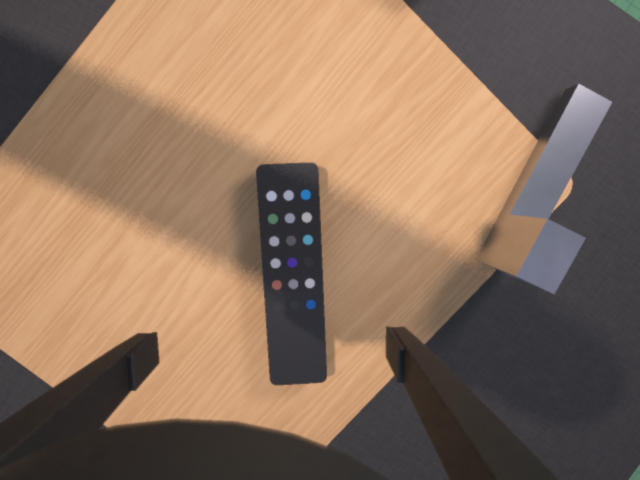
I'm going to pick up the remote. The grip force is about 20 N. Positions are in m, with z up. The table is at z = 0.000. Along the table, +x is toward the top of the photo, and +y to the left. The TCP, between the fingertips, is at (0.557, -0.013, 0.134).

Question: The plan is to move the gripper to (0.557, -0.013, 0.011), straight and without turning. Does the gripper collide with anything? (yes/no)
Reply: no
